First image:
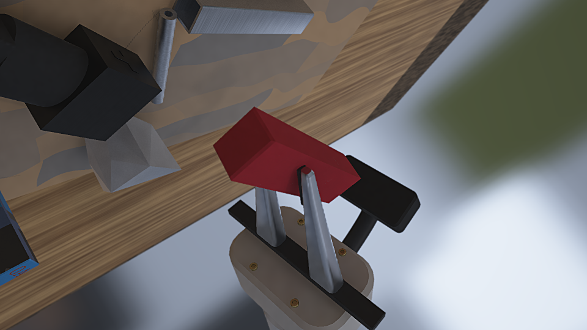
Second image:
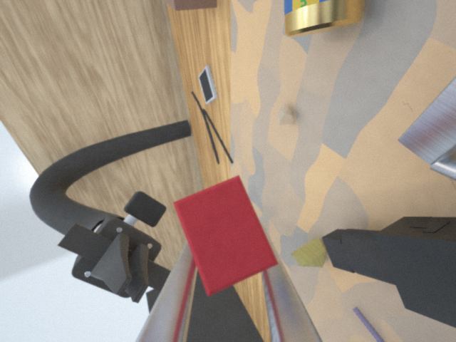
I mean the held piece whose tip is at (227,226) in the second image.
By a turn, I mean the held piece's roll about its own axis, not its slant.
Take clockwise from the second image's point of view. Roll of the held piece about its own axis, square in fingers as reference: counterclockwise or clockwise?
counterclockwise
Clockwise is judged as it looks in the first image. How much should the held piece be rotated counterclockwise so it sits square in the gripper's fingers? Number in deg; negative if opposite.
23.1
